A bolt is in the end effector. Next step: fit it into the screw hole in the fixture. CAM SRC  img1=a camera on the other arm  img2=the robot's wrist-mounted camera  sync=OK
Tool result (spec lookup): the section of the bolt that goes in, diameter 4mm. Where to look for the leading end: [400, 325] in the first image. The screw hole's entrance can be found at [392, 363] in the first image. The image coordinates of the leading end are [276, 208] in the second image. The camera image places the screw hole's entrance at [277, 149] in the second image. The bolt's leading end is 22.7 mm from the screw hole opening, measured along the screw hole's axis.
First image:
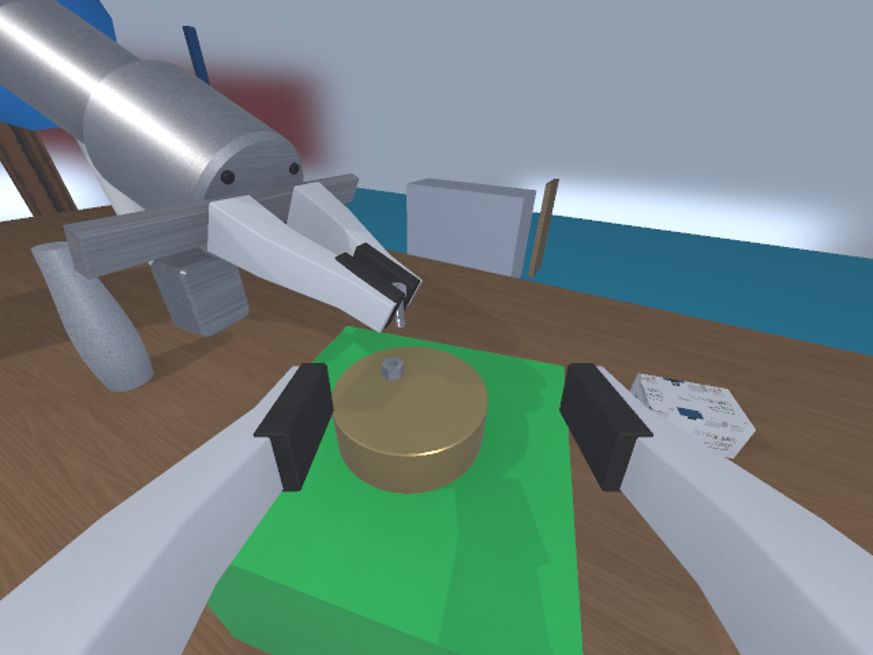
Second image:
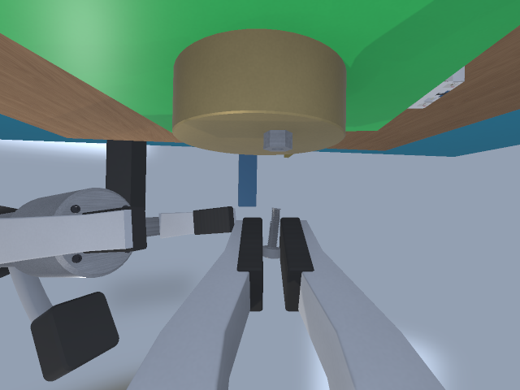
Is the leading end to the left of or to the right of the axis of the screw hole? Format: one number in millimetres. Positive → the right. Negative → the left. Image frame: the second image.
-0.1
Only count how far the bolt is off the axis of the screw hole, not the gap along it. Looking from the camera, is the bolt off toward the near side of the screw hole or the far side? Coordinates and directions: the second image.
Far side
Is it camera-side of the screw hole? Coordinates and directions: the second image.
No.
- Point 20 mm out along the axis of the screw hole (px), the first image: [391, 328]
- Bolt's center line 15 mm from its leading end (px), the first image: [397, 296]
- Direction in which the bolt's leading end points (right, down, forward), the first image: [0.03, 0.79, 0.61]
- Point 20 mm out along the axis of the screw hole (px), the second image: [277, 201]
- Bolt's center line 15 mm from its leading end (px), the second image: [272, 245]
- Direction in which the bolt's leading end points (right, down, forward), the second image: [0.12, -0.99, 0.03]
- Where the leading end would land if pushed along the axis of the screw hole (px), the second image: [277, 151]
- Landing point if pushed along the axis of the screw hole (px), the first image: [401, 365]
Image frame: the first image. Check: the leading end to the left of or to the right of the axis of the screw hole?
Right
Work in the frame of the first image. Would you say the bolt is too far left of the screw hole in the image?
No
